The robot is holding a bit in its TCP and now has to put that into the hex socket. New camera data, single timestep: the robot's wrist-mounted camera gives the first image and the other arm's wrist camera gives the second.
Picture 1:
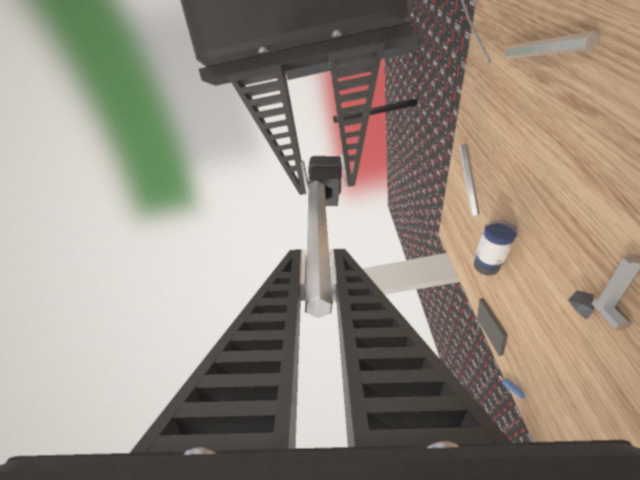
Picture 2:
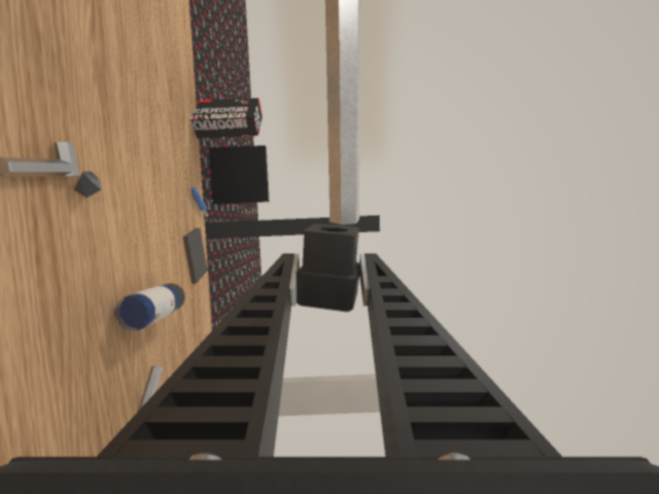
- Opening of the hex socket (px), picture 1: (324, 193)
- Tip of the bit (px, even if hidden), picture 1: (316, 188)
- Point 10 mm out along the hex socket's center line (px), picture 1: (323, 203)
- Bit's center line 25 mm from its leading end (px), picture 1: (316, 211)
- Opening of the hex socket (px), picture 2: (333, 229)
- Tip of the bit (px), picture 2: (344, 222)
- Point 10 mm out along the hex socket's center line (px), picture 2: (335, 198)
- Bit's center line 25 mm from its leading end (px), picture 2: (344, 135)
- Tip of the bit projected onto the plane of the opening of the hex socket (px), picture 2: (343, 232)
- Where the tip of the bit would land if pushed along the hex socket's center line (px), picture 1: (316, 185)
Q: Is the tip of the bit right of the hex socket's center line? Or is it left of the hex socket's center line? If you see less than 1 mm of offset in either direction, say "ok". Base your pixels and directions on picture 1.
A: Left
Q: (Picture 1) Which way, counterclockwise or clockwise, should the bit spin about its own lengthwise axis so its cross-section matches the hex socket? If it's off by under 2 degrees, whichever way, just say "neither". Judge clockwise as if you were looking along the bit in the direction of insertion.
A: Counterclockwise
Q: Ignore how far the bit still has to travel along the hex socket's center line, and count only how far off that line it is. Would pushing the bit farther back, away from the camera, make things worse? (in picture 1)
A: No
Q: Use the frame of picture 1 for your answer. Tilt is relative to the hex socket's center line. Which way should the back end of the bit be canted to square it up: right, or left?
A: It should be canted left.
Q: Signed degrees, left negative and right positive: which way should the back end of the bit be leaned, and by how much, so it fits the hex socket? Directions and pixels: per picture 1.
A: -3°
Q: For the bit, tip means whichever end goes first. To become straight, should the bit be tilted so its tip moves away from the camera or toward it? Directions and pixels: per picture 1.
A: It should be tilted so its tip moves toward the camera.
